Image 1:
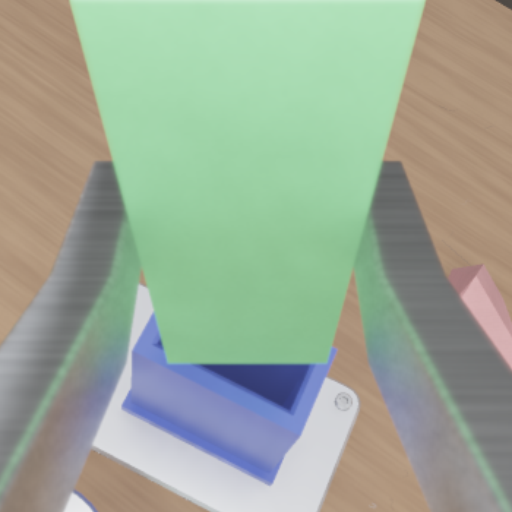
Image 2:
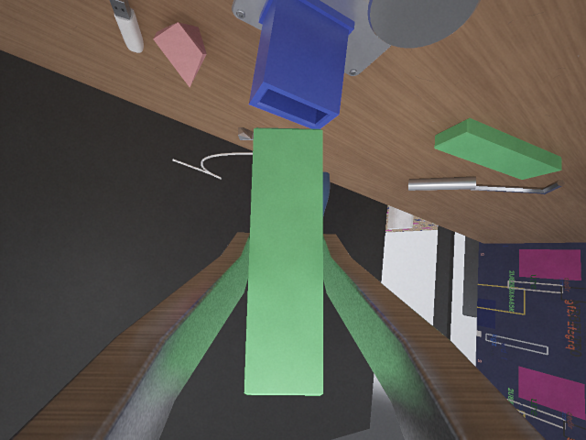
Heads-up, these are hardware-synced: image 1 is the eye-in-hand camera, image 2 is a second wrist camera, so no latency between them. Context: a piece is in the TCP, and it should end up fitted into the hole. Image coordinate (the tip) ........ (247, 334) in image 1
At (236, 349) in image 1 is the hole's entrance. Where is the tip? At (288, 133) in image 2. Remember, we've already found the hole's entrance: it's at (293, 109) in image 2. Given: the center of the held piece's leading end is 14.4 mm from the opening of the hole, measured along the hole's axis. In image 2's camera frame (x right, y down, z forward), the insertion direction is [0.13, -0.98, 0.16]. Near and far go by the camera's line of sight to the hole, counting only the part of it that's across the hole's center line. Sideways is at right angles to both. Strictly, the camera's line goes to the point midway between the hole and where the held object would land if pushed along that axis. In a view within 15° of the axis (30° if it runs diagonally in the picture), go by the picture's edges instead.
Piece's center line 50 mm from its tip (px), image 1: (247, 242)
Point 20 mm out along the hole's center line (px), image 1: (246, 323)
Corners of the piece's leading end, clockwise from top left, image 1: (176, 310), (318, 310), (320, 359), (174, 359)
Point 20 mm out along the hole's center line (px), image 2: (288, 144)
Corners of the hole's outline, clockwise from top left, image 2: (268, 90), (327, 115), (314, 125), (258, 103)
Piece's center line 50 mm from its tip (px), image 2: (286, 228)
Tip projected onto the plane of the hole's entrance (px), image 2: (291, 108)
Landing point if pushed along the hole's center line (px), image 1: (240, 352)
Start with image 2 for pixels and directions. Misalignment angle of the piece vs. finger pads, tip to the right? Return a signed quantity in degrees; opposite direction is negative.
0
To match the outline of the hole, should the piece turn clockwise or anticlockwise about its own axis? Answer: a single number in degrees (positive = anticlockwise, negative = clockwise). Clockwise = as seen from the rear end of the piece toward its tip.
-25
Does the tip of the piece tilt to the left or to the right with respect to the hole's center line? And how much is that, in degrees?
Left, 7°
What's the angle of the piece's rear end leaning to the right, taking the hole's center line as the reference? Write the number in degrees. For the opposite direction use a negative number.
7
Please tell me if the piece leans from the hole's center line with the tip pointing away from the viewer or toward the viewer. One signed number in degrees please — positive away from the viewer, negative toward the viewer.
0
